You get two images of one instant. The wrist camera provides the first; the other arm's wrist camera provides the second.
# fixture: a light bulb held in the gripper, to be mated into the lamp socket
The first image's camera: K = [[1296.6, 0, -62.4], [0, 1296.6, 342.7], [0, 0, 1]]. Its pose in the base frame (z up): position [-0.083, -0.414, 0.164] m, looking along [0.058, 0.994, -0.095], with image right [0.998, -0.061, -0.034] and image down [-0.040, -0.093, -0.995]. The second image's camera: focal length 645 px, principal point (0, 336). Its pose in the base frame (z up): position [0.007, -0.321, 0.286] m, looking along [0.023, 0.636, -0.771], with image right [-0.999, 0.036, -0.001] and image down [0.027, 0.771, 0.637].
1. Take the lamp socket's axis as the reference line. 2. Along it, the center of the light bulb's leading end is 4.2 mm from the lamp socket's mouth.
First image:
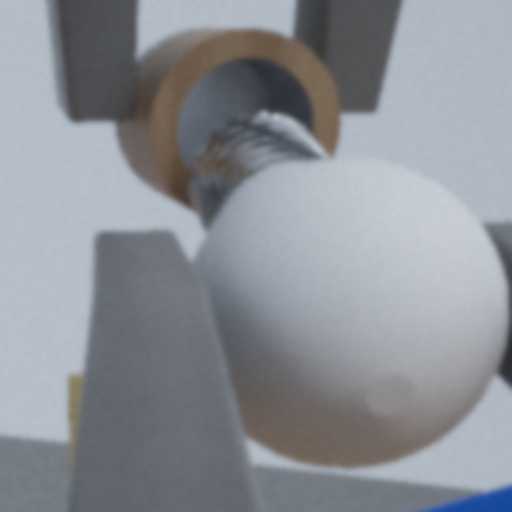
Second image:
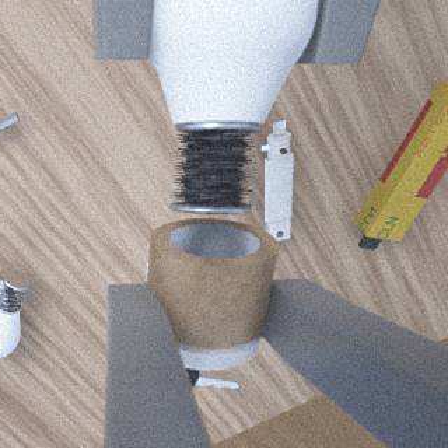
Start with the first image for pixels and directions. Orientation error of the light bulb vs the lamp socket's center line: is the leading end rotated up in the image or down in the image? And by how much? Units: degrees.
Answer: 16° up
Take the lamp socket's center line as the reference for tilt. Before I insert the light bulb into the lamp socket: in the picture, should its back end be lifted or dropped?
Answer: Lifted
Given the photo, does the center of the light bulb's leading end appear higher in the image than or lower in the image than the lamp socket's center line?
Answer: lower
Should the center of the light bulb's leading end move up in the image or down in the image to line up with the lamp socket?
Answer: up
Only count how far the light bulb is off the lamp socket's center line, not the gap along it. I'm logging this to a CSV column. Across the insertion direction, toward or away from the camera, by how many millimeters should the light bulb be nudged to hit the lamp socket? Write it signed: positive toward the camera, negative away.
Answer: 2
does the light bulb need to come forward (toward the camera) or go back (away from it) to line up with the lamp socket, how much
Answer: forward, 2 mm
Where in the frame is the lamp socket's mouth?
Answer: (245, 128)
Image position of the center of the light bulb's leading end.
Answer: (253, 174)
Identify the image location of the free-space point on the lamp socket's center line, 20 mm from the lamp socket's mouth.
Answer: (298, 142)
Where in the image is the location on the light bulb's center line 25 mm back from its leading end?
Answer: (309, 264)
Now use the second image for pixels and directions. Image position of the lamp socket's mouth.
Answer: (213, 240)
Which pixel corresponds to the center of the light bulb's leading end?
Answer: (209, 211)
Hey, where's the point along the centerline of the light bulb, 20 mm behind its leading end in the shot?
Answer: (218, 107)
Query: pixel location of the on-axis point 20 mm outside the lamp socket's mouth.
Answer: (227, 139)
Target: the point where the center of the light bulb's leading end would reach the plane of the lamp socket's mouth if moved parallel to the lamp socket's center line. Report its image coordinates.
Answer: (206, 230)
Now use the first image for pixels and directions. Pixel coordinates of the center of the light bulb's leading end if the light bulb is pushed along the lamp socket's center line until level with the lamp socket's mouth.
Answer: (243, 170)
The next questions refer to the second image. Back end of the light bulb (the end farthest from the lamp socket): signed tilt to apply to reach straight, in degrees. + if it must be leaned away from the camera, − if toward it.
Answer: -16°
